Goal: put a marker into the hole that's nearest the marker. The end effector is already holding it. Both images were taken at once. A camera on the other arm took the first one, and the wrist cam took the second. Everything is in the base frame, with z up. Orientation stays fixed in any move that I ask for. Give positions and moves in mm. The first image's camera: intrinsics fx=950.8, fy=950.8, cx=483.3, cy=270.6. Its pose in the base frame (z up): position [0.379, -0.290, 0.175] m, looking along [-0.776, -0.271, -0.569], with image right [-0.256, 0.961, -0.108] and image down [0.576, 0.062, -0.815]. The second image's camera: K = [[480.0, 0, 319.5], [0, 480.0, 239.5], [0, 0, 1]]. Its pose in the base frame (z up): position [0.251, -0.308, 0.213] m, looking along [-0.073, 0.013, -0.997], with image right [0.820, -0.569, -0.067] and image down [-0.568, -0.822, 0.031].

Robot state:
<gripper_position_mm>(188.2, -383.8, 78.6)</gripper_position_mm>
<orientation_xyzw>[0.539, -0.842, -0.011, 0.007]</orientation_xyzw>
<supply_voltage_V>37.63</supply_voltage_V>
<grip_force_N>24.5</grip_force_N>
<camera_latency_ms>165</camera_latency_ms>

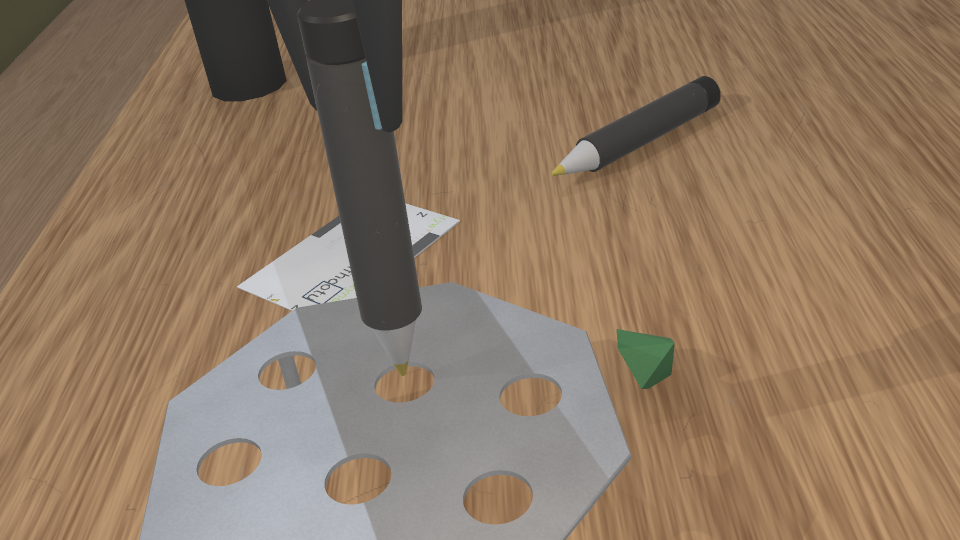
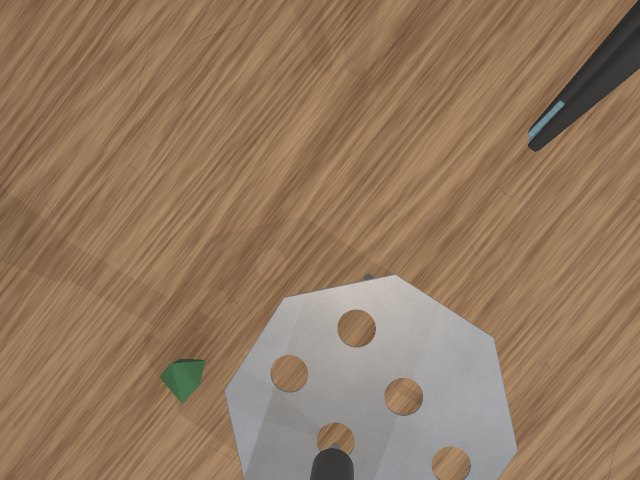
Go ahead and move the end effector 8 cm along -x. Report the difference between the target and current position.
(-80.0, 0.0, 0.0)
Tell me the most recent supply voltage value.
37.63 V
